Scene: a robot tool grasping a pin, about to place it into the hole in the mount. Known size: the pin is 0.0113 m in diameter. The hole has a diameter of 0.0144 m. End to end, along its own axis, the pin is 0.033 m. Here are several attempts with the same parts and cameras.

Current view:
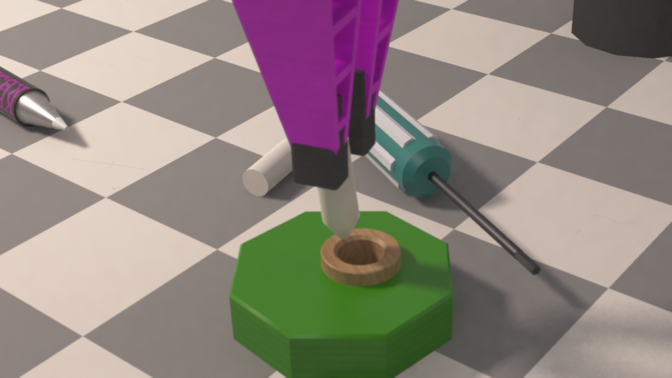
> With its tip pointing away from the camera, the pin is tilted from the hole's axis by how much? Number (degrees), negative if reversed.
1.0
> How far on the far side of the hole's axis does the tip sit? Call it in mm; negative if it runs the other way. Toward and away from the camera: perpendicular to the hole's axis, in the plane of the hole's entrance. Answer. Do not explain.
0.5
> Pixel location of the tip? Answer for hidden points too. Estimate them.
x=344, y=235
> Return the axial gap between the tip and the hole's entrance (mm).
4.9

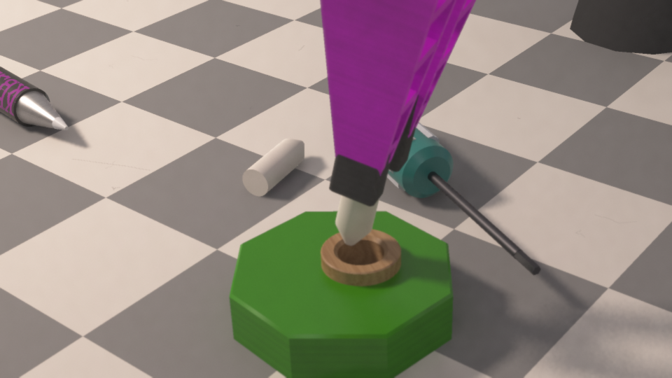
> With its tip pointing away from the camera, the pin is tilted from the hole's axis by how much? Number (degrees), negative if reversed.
5.1
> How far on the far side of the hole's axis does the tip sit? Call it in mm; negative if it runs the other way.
3.2
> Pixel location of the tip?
x=349, y=241
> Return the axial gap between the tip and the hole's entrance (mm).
0.8
